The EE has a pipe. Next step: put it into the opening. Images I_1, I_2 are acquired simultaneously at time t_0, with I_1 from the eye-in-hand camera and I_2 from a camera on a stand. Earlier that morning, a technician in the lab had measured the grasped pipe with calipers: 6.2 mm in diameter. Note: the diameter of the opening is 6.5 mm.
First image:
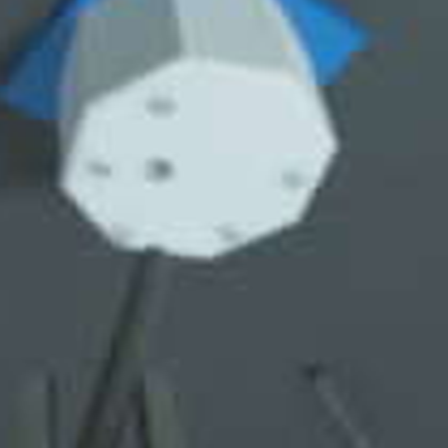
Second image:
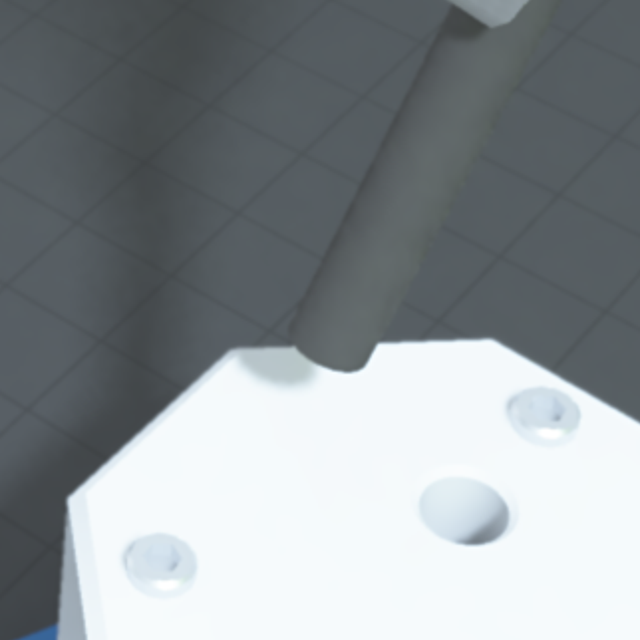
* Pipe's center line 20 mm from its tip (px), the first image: (135, 325)
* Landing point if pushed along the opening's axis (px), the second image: (312, 441)
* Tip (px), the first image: (155, 257)
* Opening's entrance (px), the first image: (156, 172)
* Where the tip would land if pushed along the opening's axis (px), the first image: (151, 216)
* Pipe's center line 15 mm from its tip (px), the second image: (413, 181)
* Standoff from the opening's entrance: 10.6 mm
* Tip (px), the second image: (328, 344)
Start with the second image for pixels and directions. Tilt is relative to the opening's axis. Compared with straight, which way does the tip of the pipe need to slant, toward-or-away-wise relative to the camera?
Away from the camera
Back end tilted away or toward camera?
away
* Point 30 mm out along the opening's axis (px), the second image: (532, 207)
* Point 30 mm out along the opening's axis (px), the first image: (170, 297)
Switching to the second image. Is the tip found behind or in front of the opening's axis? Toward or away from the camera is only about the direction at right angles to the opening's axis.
Behind
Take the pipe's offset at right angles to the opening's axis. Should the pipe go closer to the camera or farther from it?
Closer
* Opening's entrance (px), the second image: (465, 505)
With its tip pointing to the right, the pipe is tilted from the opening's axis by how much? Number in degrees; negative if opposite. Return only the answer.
-14
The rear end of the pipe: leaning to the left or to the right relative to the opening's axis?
Right
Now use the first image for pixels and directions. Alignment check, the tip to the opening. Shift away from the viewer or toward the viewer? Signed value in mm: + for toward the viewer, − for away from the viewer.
11.8
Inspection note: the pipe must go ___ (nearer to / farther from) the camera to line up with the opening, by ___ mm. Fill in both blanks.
Nearer to, 11.8 mm
